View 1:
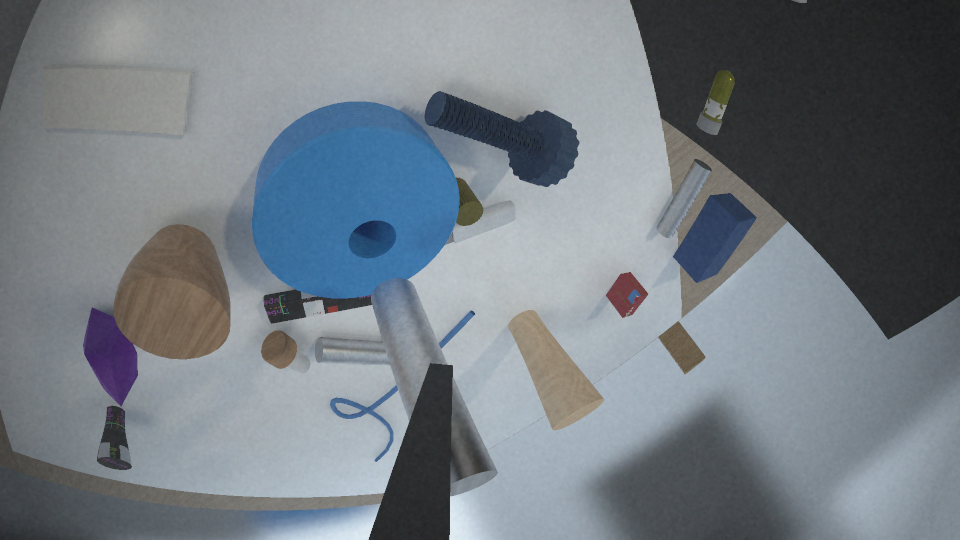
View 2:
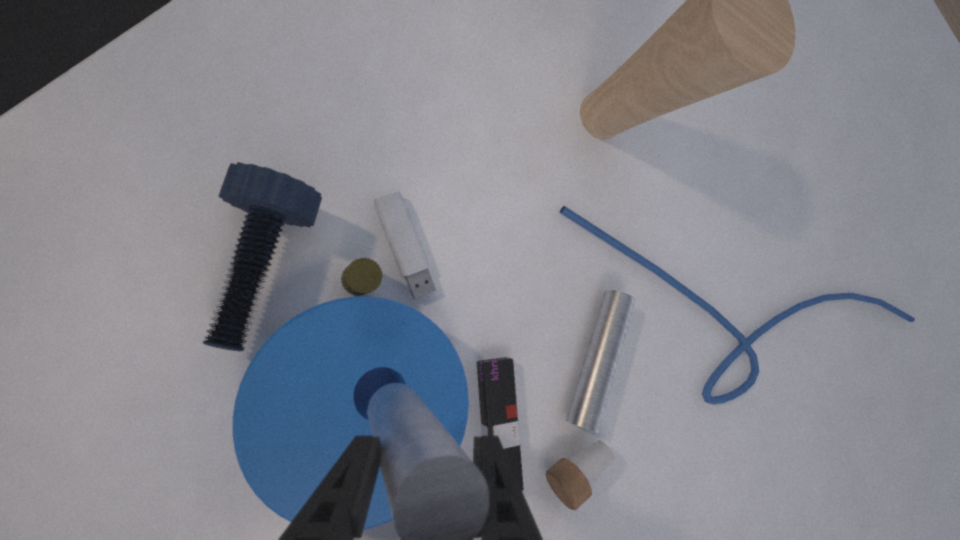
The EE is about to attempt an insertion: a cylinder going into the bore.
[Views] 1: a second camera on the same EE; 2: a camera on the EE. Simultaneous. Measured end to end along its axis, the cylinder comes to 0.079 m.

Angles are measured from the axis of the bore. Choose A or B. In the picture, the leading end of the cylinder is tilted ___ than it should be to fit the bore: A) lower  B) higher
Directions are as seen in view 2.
B

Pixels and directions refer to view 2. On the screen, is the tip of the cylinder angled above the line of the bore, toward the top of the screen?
Yes

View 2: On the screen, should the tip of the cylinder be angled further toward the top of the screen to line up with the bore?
No

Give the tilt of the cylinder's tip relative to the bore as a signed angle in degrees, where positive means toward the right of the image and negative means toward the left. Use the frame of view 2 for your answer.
+5°

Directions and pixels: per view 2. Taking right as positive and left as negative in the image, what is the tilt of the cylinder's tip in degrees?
5°

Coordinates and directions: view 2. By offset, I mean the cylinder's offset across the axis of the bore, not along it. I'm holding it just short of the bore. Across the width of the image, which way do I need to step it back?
To the right.

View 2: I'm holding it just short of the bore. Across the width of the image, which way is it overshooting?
To the left.
